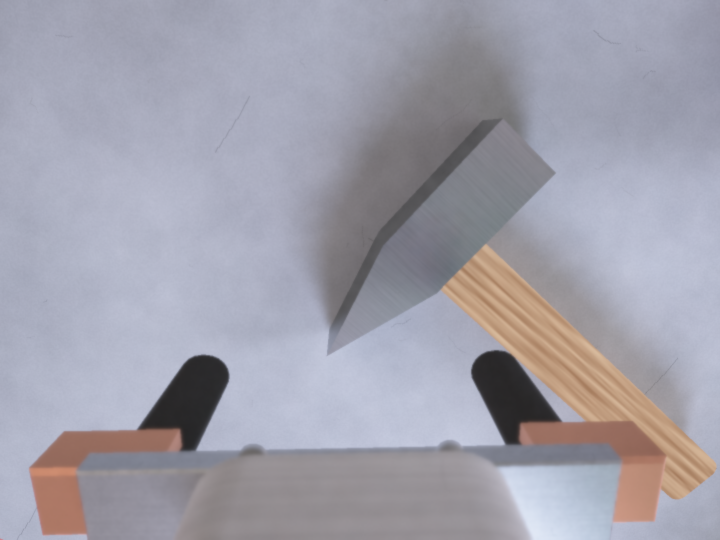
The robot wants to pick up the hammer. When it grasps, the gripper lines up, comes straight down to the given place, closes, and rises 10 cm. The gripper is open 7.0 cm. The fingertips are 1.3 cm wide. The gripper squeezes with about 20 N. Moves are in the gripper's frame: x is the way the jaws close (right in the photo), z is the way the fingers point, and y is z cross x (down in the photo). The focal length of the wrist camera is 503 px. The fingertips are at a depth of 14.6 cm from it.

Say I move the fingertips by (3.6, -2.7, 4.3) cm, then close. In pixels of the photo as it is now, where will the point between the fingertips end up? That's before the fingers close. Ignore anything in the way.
(448, 247)

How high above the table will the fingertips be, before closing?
3.0 cm

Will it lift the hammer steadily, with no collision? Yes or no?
No

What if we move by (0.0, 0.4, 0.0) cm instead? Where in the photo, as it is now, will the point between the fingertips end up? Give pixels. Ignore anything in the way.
(350, 385)

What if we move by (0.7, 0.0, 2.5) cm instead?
(371, 338)

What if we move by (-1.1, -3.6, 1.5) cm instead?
(313, 240)

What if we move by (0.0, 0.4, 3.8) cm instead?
(350, 334)
